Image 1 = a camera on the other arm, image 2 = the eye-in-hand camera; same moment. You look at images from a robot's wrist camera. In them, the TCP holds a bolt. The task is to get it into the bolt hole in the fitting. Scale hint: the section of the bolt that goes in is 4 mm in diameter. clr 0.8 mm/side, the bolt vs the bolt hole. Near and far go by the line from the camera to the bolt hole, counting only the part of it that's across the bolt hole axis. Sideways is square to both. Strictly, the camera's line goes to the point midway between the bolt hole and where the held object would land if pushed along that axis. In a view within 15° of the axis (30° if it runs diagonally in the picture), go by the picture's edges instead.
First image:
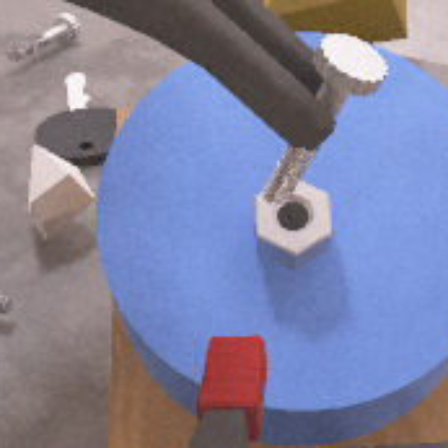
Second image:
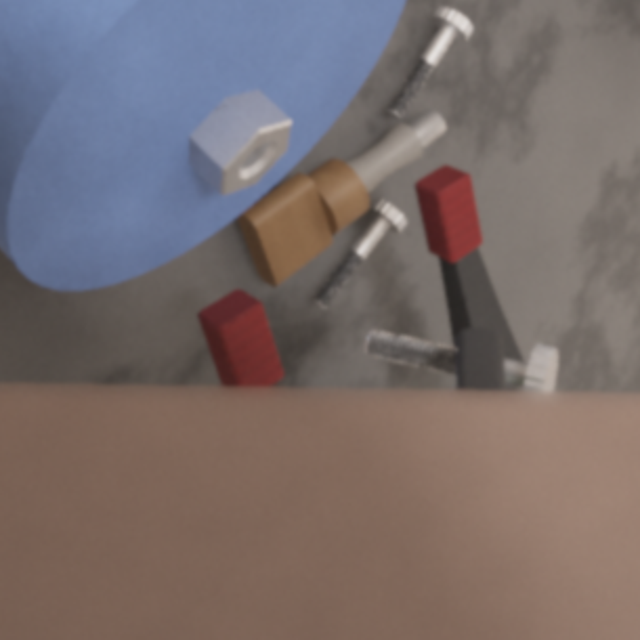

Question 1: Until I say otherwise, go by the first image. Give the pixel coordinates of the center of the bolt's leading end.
(274, 198)
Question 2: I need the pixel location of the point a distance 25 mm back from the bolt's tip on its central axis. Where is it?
(347, 68)
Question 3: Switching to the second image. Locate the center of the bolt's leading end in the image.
(370, 342)
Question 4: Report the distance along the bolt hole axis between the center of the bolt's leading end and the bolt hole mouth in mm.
30 mm
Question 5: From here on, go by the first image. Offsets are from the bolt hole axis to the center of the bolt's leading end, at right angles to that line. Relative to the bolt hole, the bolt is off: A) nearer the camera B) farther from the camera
A
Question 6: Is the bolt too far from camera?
No
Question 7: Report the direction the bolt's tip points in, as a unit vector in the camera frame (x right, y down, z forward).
[-0.39, 0.71, 0.58]
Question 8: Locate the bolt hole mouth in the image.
(293, 214)
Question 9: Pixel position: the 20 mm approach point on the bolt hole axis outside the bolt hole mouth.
(296, 163)
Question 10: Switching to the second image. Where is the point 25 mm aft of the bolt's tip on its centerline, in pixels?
(535, 379)
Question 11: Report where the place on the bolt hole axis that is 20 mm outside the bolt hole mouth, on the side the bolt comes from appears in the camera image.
(352, 250)
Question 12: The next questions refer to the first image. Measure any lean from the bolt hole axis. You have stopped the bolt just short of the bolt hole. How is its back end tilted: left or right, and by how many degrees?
Right, 21°
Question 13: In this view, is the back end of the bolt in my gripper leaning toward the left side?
No
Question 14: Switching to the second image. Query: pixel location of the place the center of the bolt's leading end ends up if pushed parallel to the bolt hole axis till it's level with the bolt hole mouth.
(234, 208)
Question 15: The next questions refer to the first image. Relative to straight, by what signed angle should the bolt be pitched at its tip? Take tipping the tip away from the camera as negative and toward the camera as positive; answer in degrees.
-24°
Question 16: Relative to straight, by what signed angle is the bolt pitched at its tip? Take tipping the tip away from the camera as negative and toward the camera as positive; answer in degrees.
+24°
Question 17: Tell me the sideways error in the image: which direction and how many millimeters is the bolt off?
Left, 3 mm
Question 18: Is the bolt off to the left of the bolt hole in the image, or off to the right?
It's off to the left.
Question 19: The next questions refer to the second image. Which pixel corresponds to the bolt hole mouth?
(258, 159)
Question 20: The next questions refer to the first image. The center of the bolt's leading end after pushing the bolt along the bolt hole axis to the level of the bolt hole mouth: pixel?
(273, 270)
